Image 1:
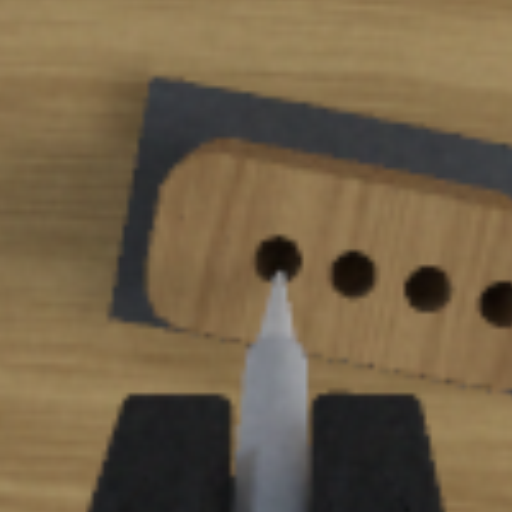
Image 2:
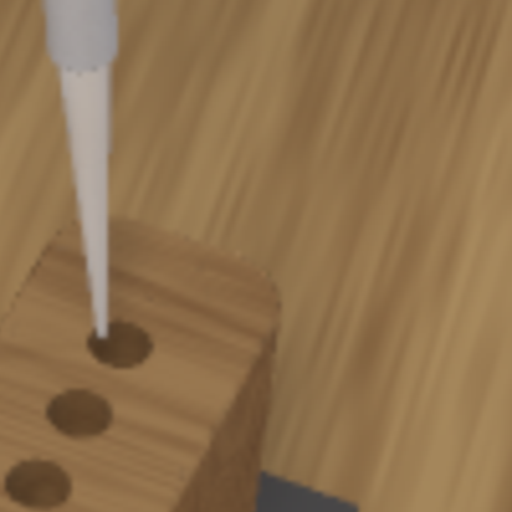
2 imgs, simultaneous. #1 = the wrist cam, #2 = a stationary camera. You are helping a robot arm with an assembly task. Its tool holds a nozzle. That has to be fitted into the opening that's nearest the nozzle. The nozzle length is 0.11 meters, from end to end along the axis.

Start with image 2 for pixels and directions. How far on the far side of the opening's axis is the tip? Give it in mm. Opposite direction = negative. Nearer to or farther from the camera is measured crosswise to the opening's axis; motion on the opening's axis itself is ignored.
0.0
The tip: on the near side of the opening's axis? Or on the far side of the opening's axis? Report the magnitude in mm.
0.0 mm
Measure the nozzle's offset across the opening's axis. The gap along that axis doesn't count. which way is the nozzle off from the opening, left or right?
left
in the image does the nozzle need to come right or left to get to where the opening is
right
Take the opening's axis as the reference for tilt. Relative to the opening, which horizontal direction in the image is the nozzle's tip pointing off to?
Right
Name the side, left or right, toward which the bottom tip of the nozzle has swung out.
right
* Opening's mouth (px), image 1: (277, 260)
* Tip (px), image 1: (279, 275)
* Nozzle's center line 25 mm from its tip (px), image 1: (277, 327)
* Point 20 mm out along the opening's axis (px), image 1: (275, 281)
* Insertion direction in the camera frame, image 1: [0.00, -0.30, 0.95]
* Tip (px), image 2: (101, 333)
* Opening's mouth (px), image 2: (120, 344)
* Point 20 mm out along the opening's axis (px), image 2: (134, 204)
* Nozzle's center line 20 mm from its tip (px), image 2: (92, 190)
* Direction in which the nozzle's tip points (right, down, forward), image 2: [0.08, 0.76, 0.64]
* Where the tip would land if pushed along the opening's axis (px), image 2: (101, 342)
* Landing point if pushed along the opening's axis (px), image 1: (279, 274)
